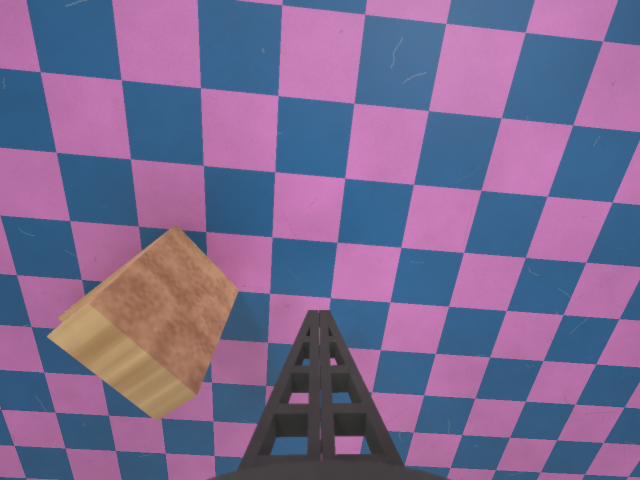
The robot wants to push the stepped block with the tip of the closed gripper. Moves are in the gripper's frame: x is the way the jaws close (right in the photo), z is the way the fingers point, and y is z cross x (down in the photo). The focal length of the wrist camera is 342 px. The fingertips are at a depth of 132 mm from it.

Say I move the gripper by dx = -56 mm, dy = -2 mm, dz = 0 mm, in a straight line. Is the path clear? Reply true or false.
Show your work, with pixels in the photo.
Path of the gripper's tip: (318, 317) to (170, 313)
Height above the table: 38 mm to 38 mm
After 36 mm, a finger hits the stepped block at (173, 376).
Answer: false
